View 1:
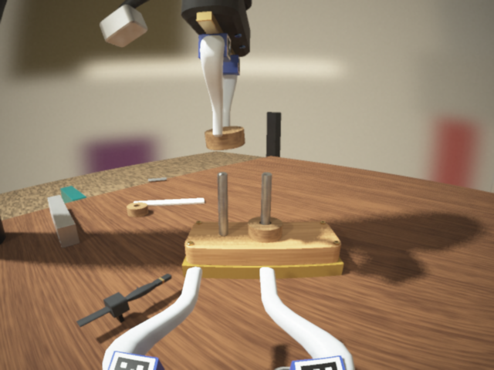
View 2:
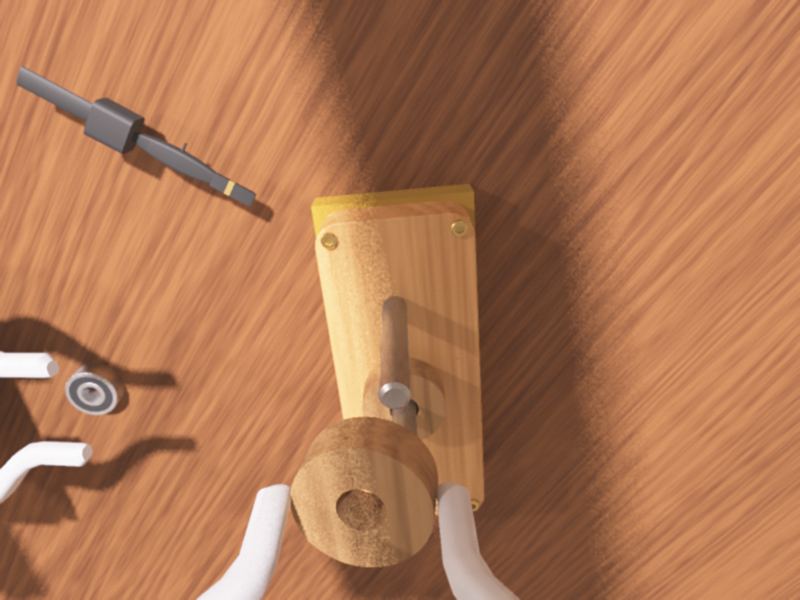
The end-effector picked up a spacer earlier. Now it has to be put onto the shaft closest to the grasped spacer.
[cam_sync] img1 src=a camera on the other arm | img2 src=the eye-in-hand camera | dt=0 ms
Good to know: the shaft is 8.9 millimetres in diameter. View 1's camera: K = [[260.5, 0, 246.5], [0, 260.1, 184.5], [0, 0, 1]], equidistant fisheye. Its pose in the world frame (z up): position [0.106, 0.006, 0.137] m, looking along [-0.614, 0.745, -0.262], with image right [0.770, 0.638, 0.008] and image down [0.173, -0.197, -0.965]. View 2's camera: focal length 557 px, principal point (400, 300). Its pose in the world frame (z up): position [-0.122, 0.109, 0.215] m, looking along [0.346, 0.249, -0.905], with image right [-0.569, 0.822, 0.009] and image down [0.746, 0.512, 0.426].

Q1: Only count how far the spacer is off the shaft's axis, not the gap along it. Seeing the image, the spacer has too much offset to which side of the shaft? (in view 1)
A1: The right
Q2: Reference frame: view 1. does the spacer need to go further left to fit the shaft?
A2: yes
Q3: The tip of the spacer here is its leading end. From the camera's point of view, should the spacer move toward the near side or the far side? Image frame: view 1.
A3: Toward the far side.
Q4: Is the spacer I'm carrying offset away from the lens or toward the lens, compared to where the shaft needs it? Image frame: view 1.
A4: It's offset toward the lens.
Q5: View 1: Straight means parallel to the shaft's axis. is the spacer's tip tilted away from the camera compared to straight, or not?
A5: yes
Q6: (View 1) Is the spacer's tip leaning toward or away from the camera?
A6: It's leaning away from the camera.
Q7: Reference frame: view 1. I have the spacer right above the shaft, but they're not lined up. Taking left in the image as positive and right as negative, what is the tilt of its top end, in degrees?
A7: 6°
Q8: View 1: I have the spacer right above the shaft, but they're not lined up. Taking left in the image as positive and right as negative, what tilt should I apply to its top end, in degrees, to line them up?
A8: -6°
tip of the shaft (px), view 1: (222, 172)
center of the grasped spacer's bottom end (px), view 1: (225, 144)
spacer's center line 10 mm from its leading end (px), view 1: (224, 133)
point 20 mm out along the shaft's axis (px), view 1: (222, 149)
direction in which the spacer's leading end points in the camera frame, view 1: [0.08, 0.91, 0.40]
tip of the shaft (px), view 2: (394, 398)
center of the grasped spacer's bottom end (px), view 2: (371, 473)
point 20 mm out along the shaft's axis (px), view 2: (394, 446)
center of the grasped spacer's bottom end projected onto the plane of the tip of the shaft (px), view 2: (374, 410)
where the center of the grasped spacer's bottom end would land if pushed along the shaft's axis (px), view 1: (226, 174)
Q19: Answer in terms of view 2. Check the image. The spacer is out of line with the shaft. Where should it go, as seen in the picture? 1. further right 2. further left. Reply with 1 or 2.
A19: 1
